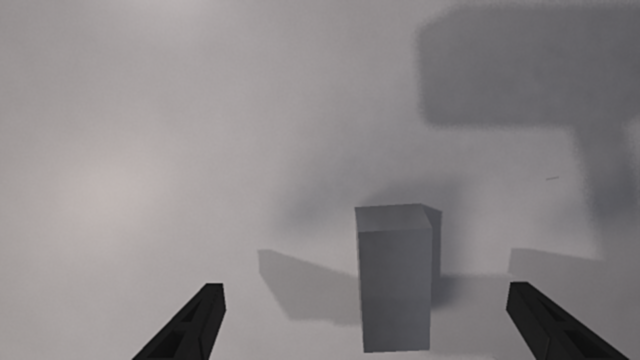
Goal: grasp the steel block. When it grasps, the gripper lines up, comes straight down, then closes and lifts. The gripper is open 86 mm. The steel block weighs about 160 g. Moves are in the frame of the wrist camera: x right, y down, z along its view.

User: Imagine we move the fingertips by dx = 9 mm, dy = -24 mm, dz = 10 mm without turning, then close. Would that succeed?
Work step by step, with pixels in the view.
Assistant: Open fingertips: [260, 217] and [522, 214]
Their height above the table: 10 mm
Way in: clear.
The fingers overlap it by 9 mm from their tips.
Width at the pads: 22 mm
Once gripped, the pads press on it head-on.
Weight: about 160 g
Center of mass: [391, 278], 23 mm horizontally from the middle of where it's gripped
The pads can hold that.
Answer: Yes
